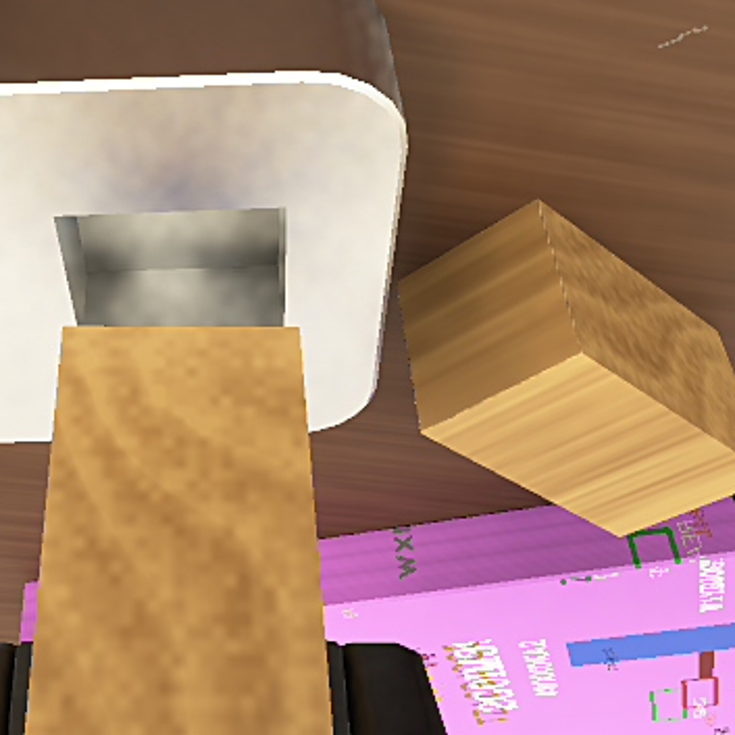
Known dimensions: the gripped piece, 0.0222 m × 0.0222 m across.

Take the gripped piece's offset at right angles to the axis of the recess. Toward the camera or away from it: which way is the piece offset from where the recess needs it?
Away
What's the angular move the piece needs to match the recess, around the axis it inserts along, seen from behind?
3 degrees counterclockwise
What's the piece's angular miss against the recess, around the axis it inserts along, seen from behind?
3 degrees clockwise
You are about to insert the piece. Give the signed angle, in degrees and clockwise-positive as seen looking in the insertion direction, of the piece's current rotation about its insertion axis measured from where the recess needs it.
+3°
